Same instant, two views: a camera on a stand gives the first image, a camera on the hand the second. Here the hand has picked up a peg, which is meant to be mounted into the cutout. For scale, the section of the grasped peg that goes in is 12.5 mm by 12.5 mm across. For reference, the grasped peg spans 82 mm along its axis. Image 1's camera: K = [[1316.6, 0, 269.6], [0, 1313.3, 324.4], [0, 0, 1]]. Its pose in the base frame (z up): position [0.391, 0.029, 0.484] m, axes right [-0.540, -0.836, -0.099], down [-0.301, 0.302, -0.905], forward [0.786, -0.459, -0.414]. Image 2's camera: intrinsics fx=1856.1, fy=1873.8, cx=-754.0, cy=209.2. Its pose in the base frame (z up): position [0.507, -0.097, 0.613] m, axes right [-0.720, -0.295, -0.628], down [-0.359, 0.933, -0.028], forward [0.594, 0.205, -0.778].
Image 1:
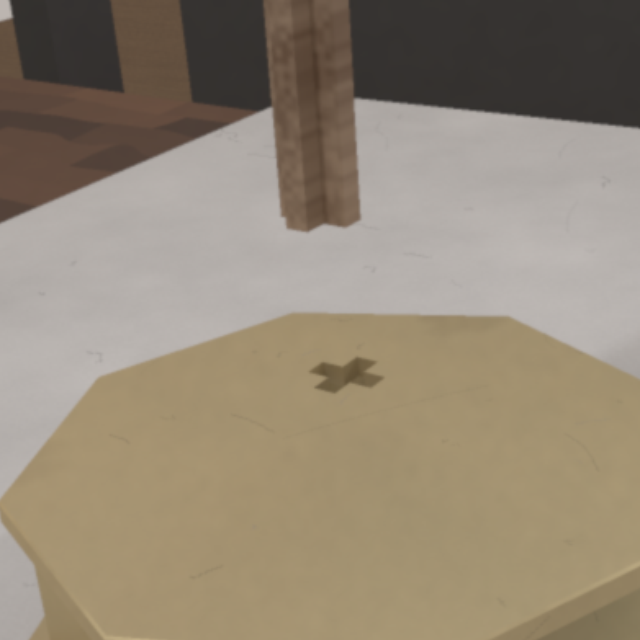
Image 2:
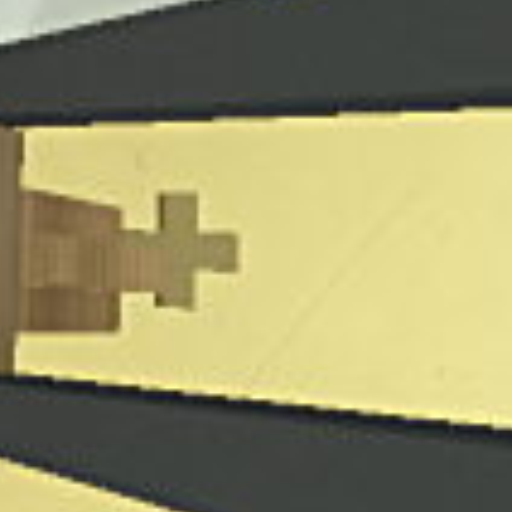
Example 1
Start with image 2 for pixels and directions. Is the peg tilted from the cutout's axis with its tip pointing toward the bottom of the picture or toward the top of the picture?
Down

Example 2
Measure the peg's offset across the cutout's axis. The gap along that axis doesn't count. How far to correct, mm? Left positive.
-0.8 mm

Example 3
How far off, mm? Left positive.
0.8 mm

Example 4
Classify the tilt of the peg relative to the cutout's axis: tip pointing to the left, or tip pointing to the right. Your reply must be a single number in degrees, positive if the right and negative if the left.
0

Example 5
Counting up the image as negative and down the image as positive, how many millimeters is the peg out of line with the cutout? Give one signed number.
+2.3 mm
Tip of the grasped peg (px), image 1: (320, 218)
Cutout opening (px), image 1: (346, 374)
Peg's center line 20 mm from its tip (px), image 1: (311, 93)
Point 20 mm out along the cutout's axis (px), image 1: (336, 264)
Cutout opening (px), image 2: (176, 250)
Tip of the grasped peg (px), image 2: (100, 270)
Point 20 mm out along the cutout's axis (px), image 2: (130, 248)
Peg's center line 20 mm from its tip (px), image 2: (42, 264)
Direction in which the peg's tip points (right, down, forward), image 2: [0.62, 0.05, 0.78]
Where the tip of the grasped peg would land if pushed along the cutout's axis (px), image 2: (168, 271)
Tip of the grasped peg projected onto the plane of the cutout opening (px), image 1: (334, 379)

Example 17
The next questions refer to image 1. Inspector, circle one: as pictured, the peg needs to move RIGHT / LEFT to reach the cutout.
Right

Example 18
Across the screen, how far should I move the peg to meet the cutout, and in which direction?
2.0 mm to the right

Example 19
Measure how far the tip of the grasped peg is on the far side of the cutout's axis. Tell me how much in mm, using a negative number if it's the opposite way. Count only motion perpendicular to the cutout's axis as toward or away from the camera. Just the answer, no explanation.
-1.4

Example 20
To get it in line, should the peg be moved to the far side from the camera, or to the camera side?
To the far side from the camera, 1.4 mm.
